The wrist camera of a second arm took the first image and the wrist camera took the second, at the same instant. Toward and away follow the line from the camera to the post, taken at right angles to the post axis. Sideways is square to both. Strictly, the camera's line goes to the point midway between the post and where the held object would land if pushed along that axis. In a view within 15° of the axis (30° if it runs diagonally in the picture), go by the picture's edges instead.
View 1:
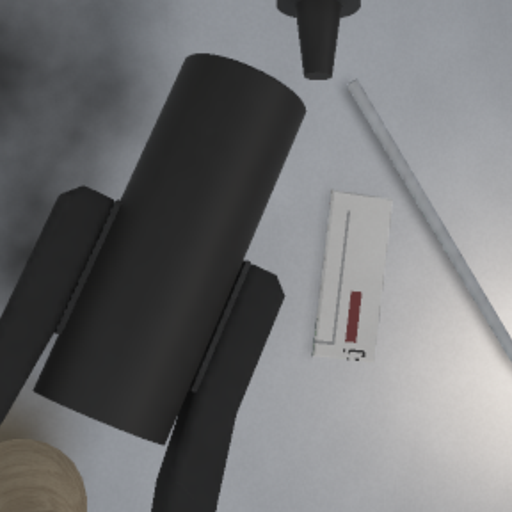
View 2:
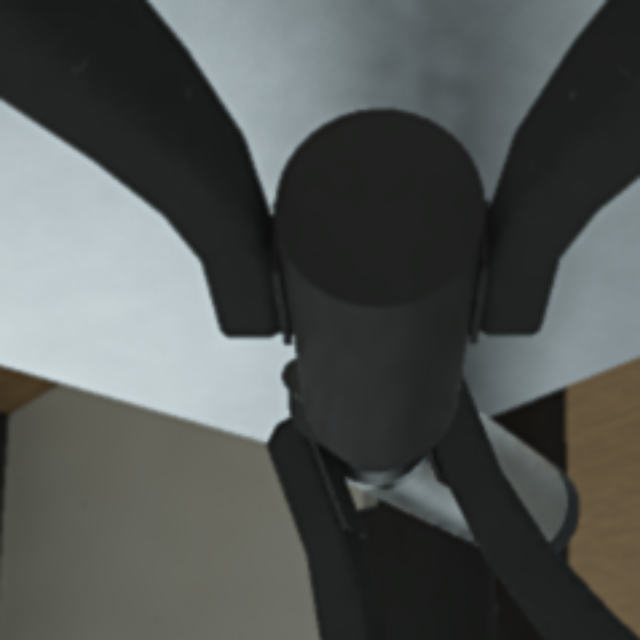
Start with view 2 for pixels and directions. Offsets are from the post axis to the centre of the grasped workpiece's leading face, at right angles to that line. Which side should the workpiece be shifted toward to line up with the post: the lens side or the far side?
the far side
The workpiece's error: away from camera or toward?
Toward the camera.
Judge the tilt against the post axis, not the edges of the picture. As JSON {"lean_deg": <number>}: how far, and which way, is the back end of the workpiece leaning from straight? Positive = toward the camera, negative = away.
{"lean_deg": 16}
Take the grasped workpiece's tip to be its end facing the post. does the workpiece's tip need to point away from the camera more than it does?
no
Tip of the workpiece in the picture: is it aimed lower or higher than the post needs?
lower
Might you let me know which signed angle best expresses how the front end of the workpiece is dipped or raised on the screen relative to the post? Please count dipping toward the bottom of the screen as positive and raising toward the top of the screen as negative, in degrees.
+16°
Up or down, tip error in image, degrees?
Down 16°
